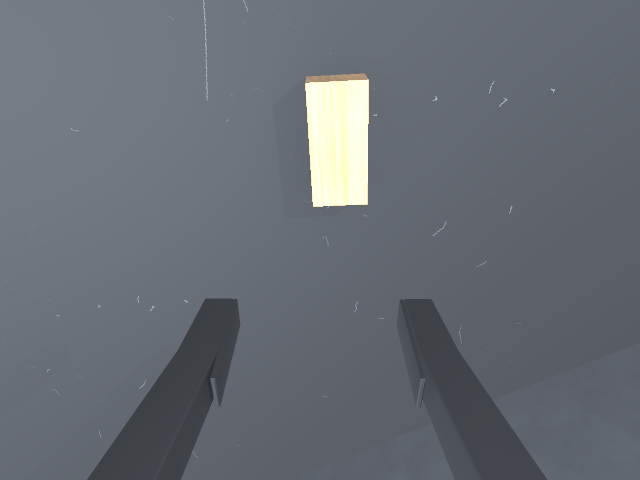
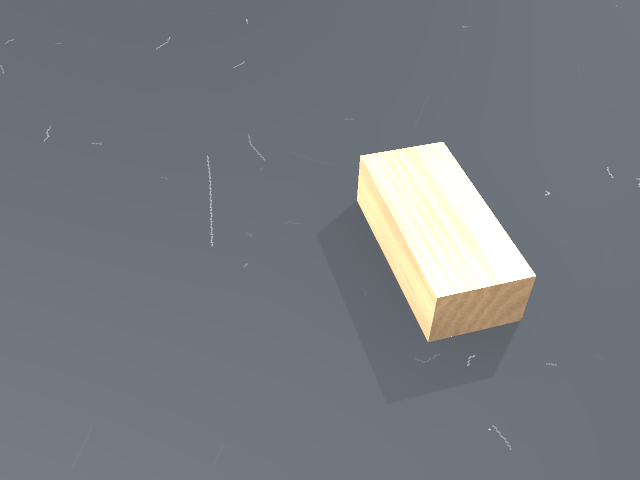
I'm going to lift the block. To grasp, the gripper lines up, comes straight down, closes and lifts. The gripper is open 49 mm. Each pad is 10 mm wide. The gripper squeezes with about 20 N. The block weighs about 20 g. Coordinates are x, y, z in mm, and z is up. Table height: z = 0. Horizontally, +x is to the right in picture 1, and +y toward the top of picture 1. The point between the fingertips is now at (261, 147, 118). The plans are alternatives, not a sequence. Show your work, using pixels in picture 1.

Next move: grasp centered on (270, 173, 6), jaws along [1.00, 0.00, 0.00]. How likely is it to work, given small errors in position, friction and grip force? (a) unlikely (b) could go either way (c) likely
Open fingertips: (288, 130) and (384, 131)
Their height above the table: 6 mm
Way in: clear.
The fingers overlap it by 13 mm from their tips.
Width at the pads: 28 mm
Once gripped, the pads press on it head-on.
Weight: about 20 g
Center of mass: (337, 142), 5 mm horizontally from the middle of where it's gripped
The pads can hold that.
Answer: c

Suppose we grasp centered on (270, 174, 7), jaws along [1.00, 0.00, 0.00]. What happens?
Open fingertips: (288, 128) and (384, 129)
Their height above the table: 7 mm
Way in: clear.
The fingers overlap it by 12 mm from their tips.
Width at the pads: 28 mm
Once gripped, the pads press on it head-on.
Weight: about 20 g
Center of mass: (337, 142), 6 mm horizontally from the middle of where it's gripped
The pads can hold that.
Answer: It's held firmly, and lifts cleanly.
